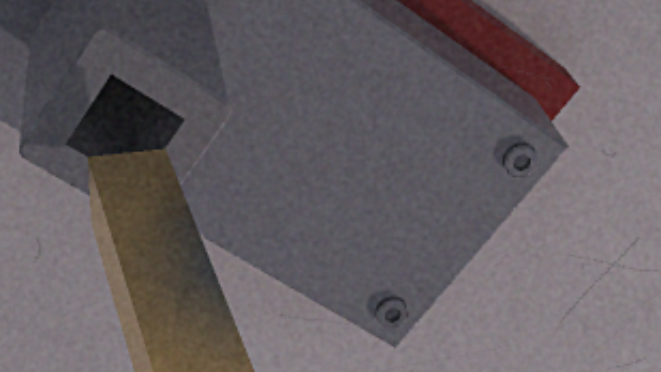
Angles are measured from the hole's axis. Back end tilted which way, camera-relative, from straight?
Away from the camera.
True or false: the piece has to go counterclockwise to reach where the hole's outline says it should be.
False.
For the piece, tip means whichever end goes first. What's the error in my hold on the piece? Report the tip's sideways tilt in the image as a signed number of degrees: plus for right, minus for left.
-8.4°
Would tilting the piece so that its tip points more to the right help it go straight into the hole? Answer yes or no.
yes
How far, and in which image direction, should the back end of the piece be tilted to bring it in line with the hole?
8.4° to the left
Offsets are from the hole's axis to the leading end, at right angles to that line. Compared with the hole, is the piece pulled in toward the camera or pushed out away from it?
Pushed out
